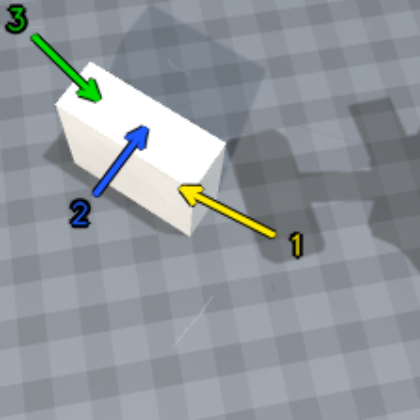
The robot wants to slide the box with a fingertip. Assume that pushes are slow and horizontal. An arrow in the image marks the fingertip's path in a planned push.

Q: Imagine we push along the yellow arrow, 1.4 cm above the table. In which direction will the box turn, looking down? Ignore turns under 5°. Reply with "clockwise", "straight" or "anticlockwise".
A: straight
